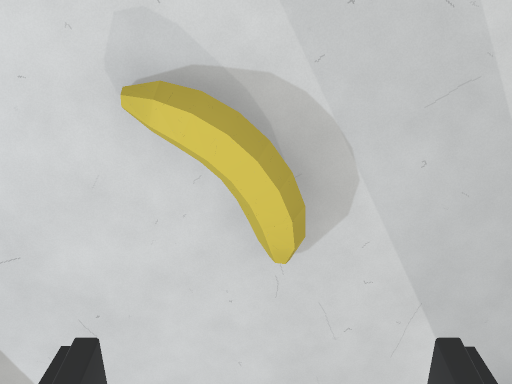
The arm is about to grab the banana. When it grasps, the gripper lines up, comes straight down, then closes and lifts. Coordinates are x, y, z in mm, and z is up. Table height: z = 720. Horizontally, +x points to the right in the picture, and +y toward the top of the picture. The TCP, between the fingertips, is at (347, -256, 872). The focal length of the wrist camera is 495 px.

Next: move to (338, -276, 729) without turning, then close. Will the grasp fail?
No

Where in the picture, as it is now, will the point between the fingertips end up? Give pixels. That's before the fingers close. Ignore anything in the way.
(244, 185)

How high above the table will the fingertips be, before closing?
9 mm
